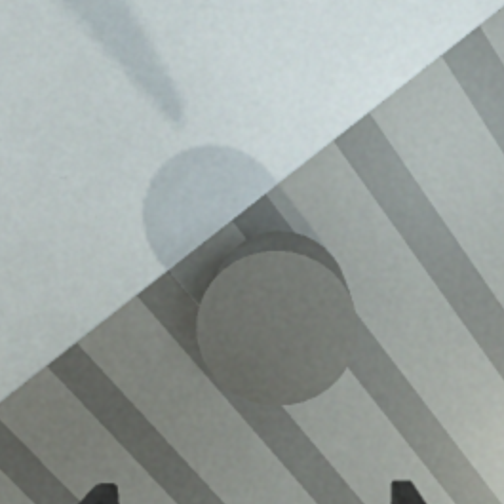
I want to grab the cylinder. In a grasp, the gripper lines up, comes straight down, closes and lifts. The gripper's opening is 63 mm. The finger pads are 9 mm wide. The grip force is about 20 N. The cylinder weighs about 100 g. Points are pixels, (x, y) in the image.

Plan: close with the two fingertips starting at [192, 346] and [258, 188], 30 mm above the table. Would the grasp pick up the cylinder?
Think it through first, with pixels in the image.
Way in: clear.
The fingers overlap it by 19 mm from their tips.
They only catch its edge, so the first finger pushes it aside.
Answer: No
